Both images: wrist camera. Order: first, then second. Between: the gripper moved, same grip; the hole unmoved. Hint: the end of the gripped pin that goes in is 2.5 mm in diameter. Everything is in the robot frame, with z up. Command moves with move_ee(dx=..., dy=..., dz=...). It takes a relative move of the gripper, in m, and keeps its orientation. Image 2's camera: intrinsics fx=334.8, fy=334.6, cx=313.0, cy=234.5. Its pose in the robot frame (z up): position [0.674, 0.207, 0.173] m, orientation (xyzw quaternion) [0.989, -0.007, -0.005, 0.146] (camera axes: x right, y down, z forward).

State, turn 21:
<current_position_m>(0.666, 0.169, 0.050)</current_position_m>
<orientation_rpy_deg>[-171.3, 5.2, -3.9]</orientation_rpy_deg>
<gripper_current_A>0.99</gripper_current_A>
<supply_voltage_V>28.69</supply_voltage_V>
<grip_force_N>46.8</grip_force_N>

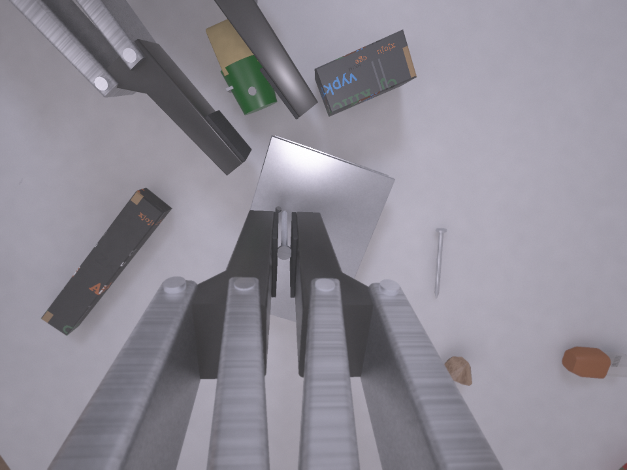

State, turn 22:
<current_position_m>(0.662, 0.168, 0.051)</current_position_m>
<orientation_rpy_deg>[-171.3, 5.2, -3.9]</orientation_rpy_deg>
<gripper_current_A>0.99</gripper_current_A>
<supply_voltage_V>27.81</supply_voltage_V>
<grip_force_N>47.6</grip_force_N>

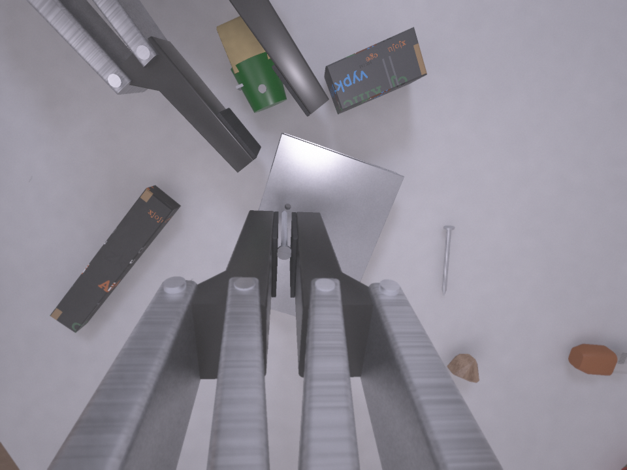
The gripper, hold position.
move_ee(dx=0.000, dy=0.000, dz=0.000)

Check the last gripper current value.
0.99 A
